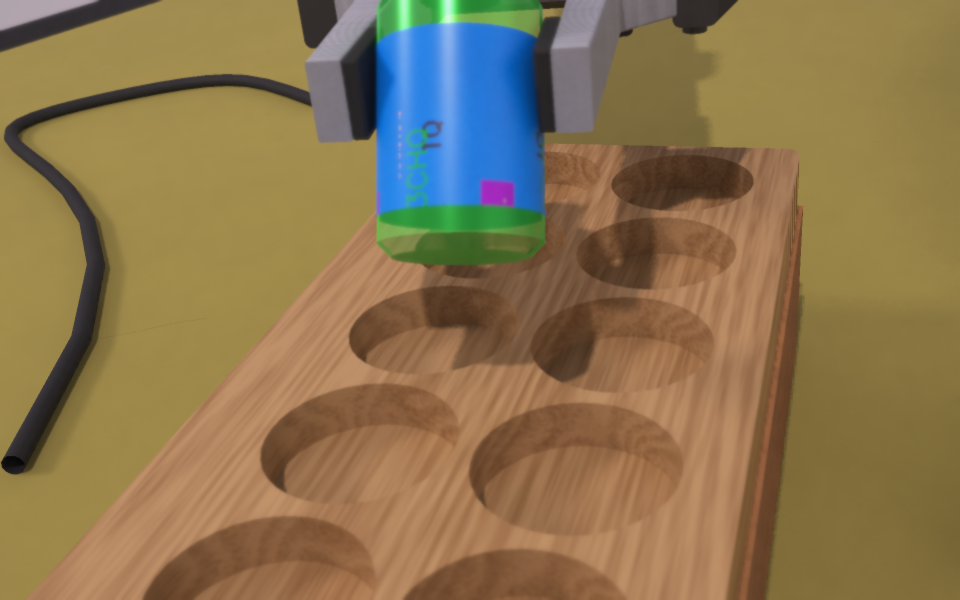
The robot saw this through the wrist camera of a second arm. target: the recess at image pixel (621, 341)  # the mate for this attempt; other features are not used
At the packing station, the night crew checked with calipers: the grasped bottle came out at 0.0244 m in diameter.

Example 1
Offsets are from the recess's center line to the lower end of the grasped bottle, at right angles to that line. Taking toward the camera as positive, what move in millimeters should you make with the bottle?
-15.2 mm
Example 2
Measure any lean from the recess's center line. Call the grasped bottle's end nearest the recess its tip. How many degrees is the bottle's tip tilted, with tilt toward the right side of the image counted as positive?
-3.8°
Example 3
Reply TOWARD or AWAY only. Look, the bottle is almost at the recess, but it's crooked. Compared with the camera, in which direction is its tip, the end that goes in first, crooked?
TOWARD
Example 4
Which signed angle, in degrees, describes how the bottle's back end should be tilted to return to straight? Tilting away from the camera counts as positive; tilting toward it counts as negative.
-33.6°
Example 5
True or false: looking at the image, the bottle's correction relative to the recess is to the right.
True
